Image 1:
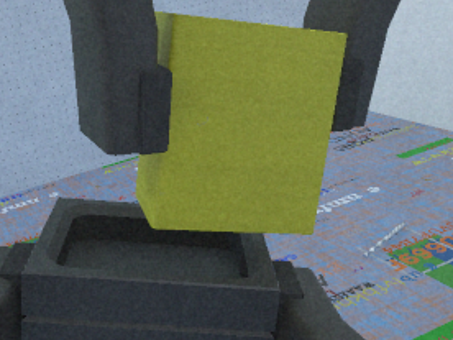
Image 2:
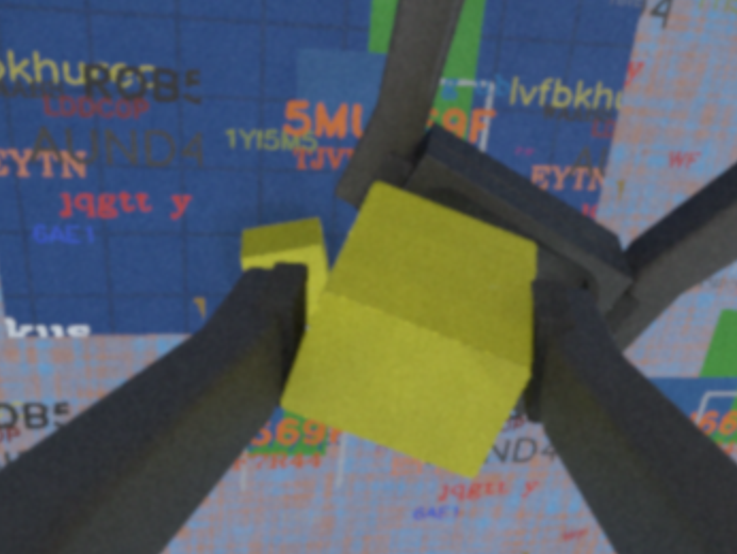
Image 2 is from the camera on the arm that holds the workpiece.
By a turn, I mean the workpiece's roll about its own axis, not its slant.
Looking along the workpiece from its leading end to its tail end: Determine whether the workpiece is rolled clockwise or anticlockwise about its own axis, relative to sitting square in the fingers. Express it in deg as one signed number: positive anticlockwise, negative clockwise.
16.4
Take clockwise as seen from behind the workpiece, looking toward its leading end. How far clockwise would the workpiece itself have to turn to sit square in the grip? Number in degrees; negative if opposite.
-16.4
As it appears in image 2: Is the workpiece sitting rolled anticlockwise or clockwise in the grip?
Clockwise
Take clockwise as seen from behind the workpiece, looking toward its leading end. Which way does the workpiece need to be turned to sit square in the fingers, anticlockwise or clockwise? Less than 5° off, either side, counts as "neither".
Anticlockwise
